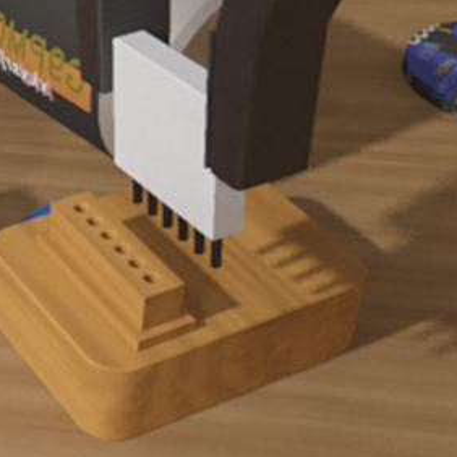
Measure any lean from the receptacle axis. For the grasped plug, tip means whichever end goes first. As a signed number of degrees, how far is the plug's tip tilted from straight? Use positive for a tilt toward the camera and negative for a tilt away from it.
+4°
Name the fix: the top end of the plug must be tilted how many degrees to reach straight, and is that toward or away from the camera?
4 degrees toward the camera
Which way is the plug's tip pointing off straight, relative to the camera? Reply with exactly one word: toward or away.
toward
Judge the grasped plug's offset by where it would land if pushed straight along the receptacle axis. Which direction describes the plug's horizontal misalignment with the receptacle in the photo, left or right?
Right
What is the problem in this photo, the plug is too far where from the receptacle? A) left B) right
B
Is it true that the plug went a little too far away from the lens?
No
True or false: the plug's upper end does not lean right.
true
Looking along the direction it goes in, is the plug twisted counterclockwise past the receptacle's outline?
No.
